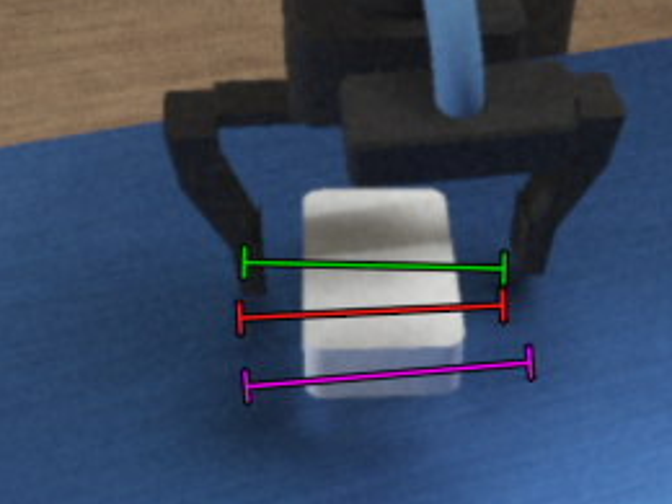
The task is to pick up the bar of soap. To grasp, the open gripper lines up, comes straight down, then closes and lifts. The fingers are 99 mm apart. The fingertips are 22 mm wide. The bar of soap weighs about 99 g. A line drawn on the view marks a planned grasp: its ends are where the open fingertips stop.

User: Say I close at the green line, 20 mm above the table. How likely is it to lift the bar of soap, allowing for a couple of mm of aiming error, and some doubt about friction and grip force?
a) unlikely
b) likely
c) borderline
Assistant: b
